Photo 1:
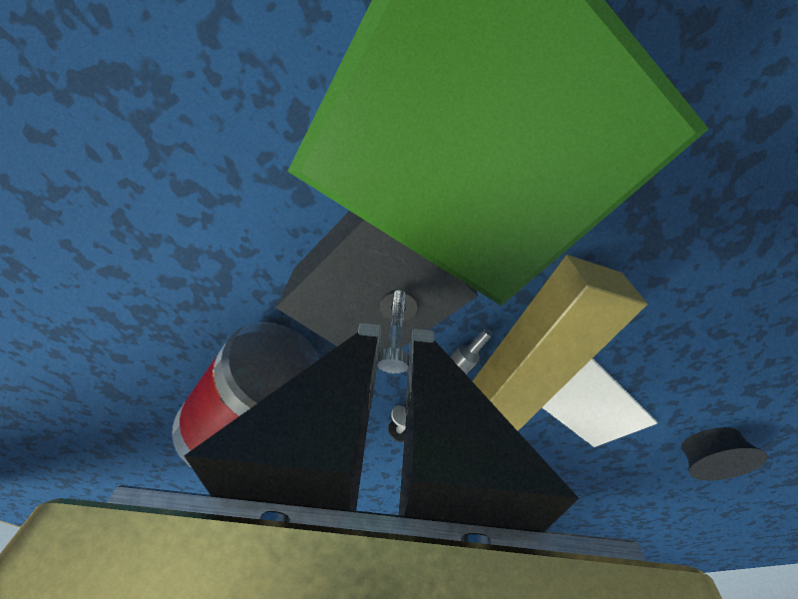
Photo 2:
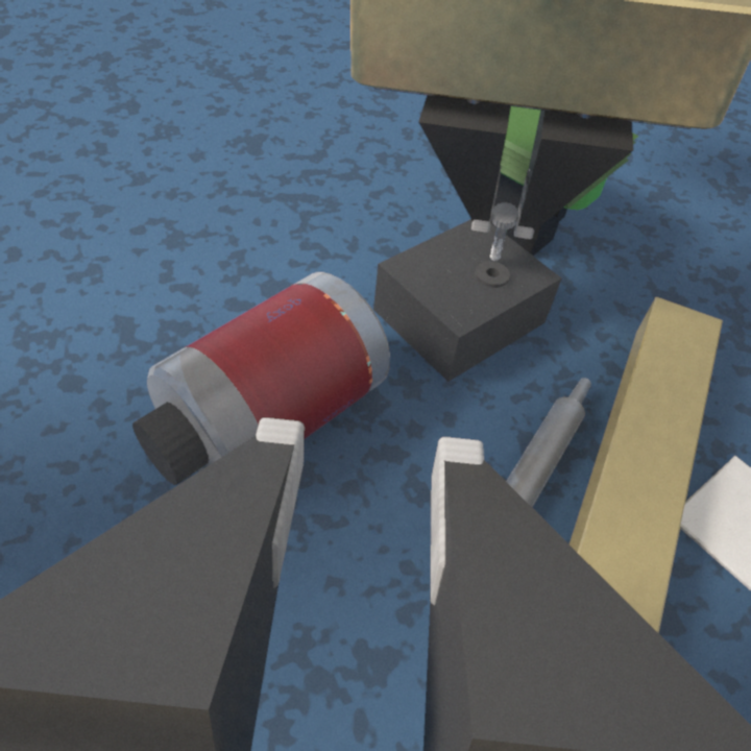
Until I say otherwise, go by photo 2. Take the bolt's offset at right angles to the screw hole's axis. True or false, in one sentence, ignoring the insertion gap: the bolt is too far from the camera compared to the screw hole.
True, it is too far from the camera.

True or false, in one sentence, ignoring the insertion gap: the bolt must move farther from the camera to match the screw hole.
False, it must not move farther from the camera.

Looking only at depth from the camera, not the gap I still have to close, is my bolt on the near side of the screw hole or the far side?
It's on the far side.

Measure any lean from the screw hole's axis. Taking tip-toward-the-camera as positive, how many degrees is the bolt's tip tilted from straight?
-15 degrees
